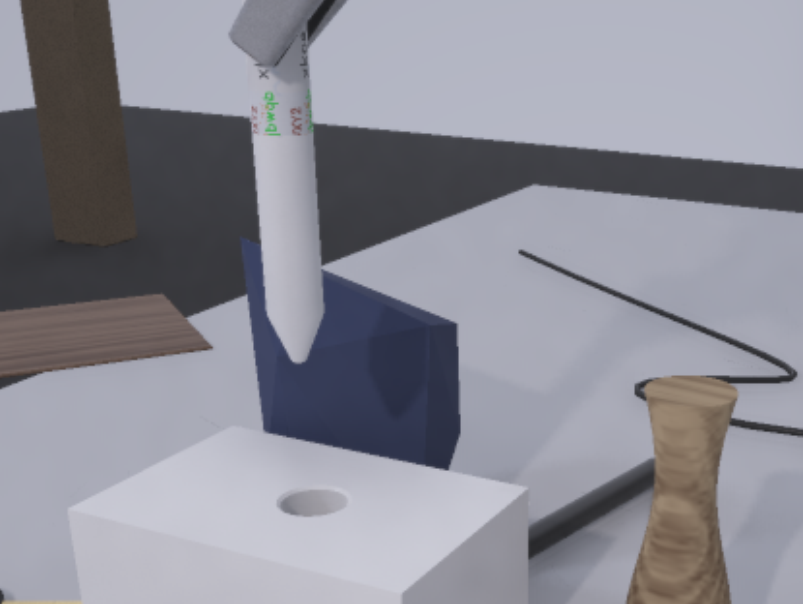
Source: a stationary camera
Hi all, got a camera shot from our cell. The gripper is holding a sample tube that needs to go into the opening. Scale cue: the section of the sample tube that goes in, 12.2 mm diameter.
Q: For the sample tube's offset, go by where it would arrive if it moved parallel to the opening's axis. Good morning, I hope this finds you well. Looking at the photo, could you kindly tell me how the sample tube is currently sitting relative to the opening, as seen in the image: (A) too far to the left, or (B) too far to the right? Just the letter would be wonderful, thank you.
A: A
